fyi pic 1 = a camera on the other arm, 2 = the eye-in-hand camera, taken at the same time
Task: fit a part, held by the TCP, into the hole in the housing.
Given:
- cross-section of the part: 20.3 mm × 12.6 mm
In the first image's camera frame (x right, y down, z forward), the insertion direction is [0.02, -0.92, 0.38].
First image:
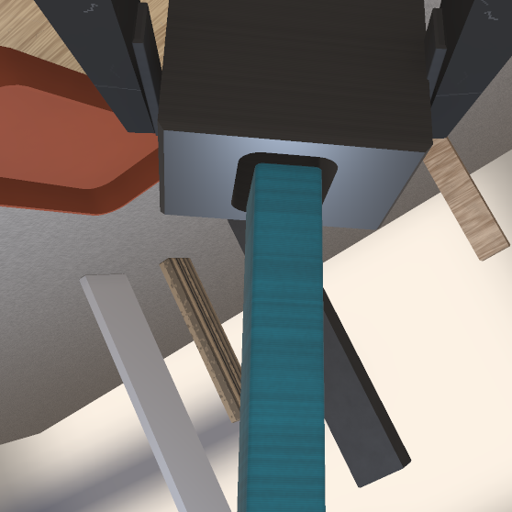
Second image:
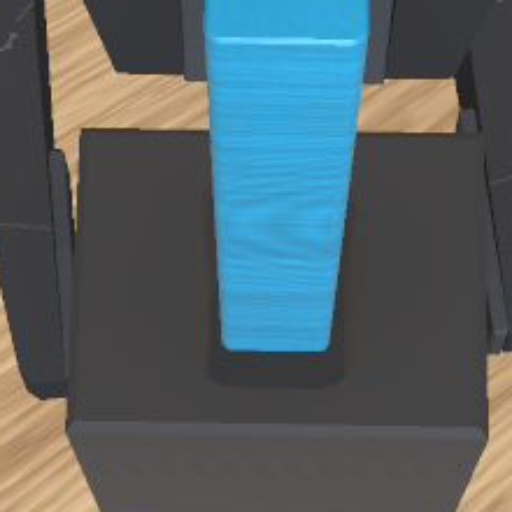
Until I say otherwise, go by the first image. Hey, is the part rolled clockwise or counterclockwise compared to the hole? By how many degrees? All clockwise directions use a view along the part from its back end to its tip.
0.0°
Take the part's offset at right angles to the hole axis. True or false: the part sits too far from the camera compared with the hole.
False
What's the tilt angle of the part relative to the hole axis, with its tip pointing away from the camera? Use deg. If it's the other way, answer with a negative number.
+0.4
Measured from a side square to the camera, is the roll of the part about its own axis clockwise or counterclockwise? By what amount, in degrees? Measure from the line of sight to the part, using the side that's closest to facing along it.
7.5° clockwise
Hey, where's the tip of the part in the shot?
[282, 188]
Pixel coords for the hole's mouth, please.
[281, 186]
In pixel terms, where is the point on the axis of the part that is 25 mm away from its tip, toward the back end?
[280, 309]
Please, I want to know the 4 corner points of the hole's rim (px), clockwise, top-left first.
[240, 150], [342, 158], [316, 217], [229, 210]
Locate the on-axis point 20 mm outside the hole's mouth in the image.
[279, 281]
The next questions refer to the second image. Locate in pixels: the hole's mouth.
[276, 278]
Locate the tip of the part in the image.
[276, 269]
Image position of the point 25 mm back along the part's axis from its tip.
[279, 193]
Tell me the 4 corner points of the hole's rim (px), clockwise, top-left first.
[200, 172], [357, 174], [356, 389], [193, 386]
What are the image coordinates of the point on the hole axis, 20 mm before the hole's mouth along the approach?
[276, 221]
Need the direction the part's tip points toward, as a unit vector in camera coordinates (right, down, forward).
[0.01, 0.30, 0.95]
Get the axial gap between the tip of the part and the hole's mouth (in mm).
0.8
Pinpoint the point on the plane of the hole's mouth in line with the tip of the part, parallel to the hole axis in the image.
[276, 271]
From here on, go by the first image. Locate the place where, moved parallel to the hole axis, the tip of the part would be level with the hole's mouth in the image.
[282, 184]
